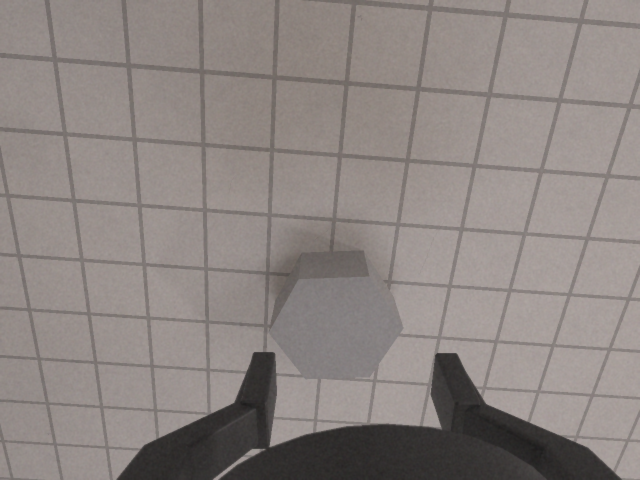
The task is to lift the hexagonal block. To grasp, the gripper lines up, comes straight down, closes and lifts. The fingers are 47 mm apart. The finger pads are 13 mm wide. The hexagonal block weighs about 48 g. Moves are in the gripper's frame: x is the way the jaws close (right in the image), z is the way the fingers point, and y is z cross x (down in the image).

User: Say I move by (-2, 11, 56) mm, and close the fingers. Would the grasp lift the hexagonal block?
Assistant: No.

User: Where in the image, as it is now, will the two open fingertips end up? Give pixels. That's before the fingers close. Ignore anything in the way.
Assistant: (285, 309) and (394, 310)

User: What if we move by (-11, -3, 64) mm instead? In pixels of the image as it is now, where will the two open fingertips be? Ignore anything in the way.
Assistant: (264, 272) and (372, 273)
